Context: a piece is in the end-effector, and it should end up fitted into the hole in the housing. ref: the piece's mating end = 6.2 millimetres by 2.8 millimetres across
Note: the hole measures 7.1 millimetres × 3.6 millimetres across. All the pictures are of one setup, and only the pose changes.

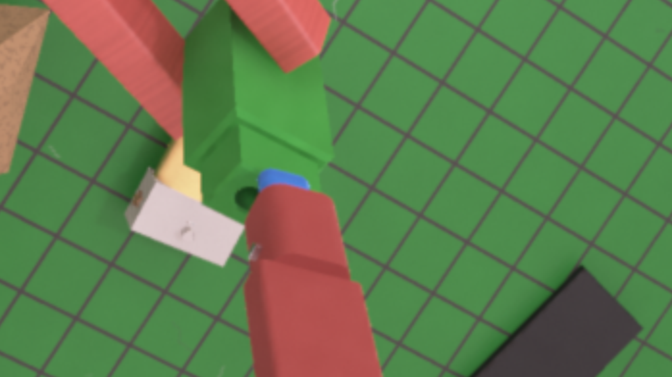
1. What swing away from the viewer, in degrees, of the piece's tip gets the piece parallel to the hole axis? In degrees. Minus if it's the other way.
-2
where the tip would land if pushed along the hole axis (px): (282, 179)

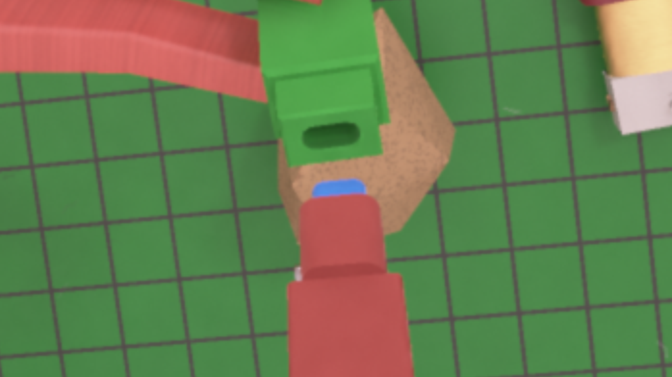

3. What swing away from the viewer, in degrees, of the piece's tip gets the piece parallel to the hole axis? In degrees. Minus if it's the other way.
-3
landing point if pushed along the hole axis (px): (334, 148)

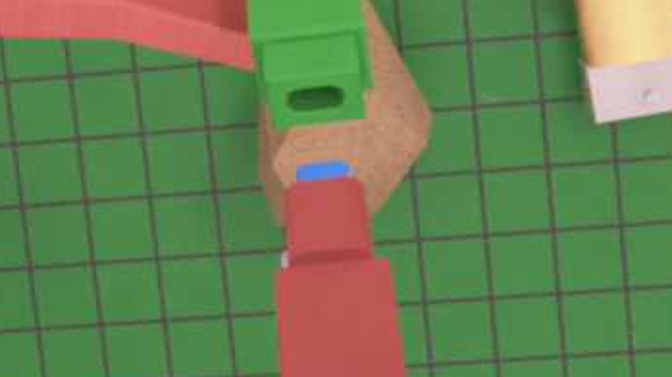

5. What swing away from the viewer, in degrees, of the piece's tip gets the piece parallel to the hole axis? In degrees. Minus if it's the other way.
0
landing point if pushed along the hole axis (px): (315, 100)

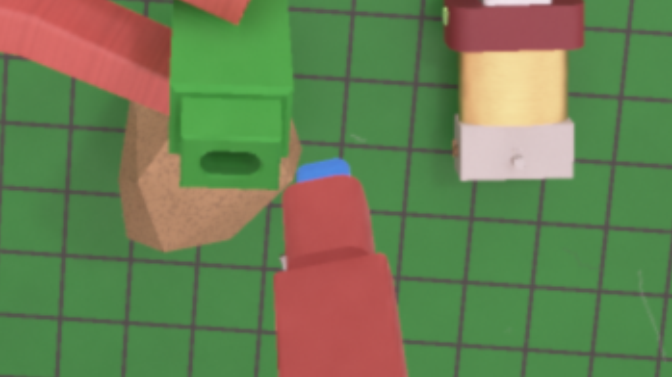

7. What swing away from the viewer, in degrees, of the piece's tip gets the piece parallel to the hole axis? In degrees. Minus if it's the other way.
-1
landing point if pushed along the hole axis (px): (322, 166)

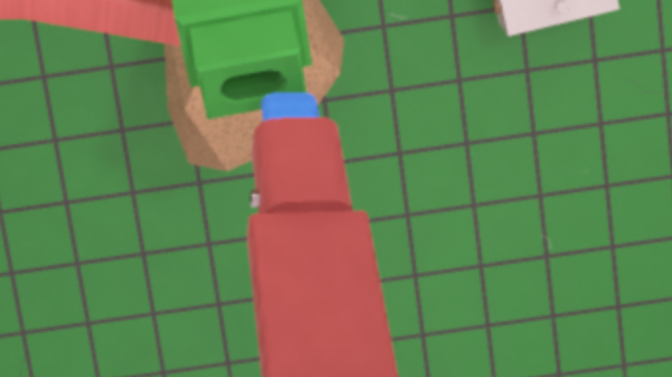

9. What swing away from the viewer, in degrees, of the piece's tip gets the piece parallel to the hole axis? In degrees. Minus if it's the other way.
5
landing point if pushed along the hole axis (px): (286, 89)

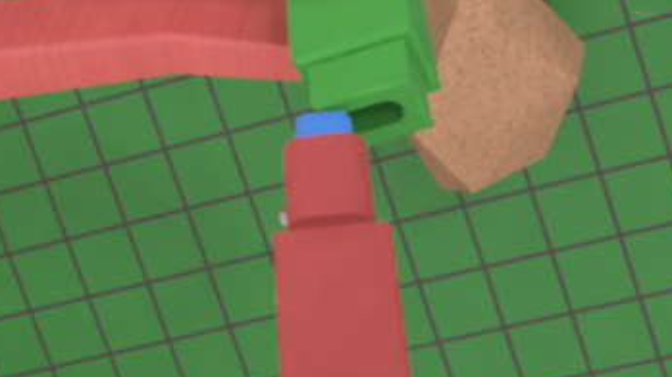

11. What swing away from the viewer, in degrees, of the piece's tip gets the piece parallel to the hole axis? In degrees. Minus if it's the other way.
4
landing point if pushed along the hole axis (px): (322, 117)

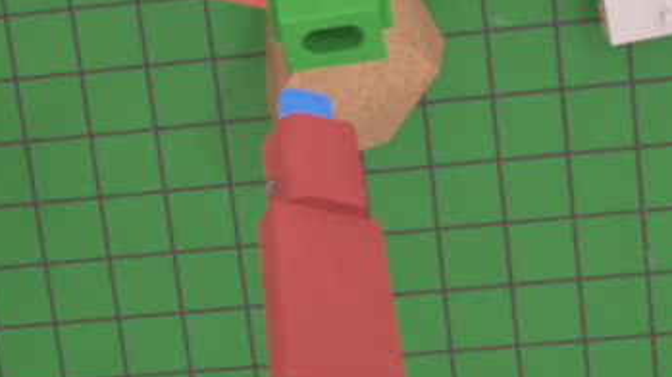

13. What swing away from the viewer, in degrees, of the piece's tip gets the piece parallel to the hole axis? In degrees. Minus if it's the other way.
7
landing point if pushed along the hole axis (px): (299, 49)

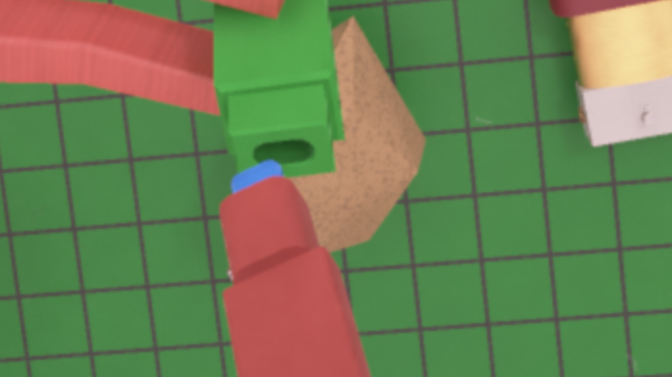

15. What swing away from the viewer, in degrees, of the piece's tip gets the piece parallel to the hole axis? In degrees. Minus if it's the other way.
0
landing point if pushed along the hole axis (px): (254, 149)
